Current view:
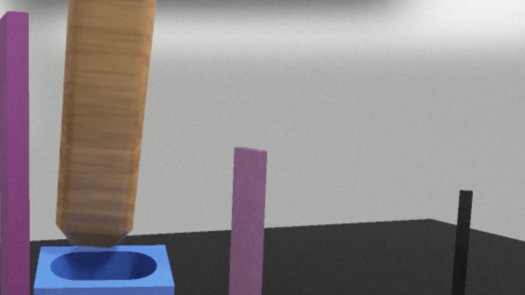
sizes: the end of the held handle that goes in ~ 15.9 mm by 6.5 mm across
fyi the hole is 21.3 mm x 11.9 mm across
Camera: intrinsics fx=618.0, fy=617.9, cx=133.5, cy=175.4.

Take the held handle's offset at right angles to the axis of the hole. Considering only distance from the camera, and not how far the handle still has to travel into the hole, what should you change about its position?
Move it closer to the camera
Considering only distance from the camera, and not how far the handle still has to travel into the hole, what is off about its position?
It is too far from the camera
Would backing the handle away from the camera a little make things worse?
Yes
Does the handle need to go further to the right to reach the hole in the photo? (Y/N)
Y
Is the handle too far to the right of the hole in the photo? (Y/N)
N
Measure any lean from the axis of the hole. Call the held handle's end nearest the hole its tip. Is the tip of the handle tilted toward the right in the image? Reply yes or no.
no
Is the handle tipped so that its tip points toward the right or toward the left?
Its tip points toward the left.
